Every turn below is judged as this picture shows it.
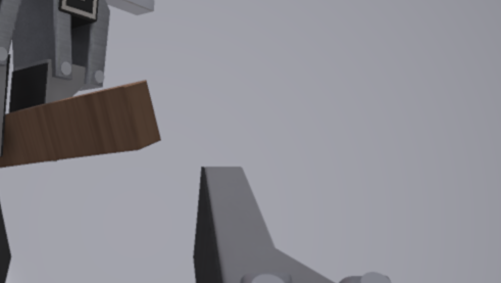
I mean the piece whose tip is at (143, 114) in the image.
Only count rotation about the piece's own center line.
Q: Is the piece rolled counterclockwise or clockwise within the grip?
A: counterclockwise
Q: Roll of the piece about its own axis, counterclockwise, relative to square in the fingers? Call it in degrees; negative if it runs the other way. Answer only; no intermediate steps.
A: 22
